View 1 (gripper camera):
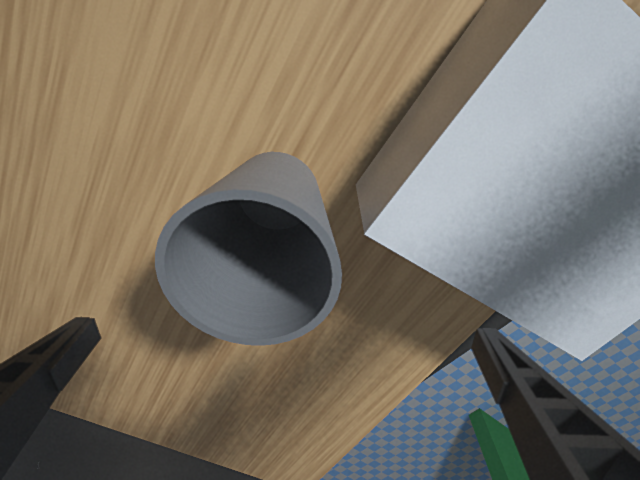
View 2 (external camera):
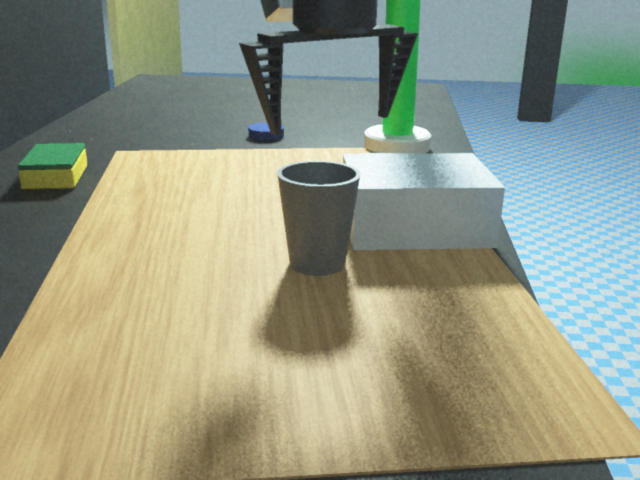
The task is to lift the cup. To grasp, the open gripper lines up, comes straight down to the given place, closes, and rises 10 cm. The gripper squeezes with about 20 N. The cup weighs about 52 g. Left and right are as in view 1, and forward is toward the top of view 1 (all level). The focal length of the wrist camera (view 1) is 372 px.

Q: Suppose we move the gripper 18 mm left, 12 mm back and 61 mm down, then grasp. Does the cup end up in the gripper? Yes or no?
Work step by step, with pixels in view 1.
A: Open fingertips: [140, 253] and [377, 259]
Their height above the table: 59 mm
Way in: clear.
The fingers overlap it by 24 mm from their tips.
Width at the pads: 66 mm
Once gripped, the pads press on it about 10° from head-on.
Weight: about 52 g
Center of mass: [266, 224], 6 mm horizontally from the middle of where it's gripped
The pads can hold that.
Answer: Yes

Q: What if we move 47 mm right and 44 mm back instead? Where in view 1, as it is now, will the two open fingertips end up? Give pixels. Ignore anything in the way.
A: [277, 430] and [590, 440]

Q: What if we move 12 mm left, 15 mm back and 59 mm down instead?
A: [153, 260] and [392, 266]

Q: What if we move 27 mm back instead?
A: [123, 393] and [455, 403]

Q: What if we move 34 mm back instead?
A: [129, 408] and [452, 417]

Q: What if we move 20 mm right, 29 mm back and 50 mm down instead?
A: [225, 300] and [467, 306]

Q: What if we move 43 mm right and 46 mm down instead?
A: [273, 246] and [544, 253]

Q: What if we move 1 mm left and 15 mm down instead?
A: [121, 295] and [455, 304]
